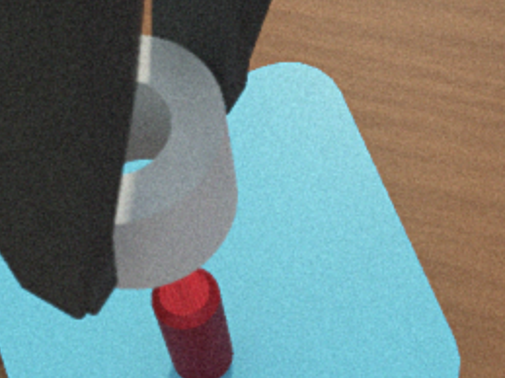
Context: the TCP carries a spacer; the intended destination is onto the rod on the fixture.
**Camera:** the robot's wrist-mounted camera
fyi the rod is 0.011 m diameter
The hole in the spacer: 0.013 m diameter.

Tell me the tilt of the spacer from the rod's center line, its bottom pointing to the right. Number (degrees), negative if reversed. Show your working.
Bottom at [141, 202]
10 mm back along its center line: [128, 160]
If it were straight, that would be at [128, 160]
The difference has a component of 0.0 px to the left
At about 8.11 px/mm, that's 0.0 / 8.11 = 0.0 mm
Its top leans asin(0.0 / 10) = 0° that way
=> 0
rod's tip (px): [184, 292]
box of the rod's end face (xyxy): [159, 269, 208, 315]
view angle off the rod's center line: 28 deg
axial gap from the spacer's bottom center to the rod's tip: 28.6 mm
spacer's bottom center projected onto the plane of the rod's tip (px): [172, 299]
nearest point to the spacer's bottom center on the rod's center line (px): [155, 194]
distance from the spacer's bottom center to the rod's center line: 2.1 mm
